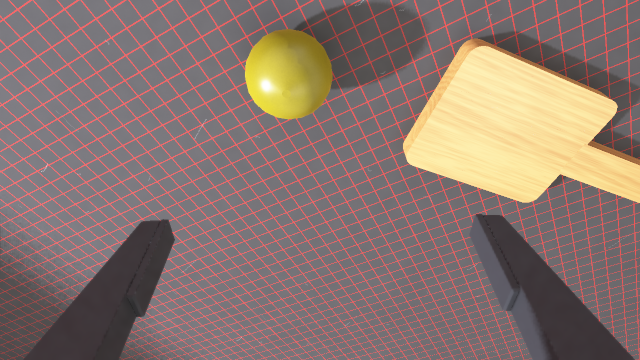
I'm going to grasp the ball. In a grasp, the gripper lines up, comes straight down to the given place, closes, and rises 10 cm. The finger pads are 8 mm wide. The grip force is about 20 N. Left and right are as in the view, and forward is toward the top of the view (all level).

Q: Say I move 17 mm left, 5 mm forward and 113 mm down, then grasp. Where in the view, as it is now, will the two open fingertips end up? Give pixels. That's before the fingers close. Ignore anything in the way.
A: (201, 69) and (371, 66)

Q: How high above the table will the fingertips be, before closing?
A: 41 mm

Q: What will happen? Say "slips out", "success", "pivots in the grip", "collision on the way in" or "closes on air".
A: slips out
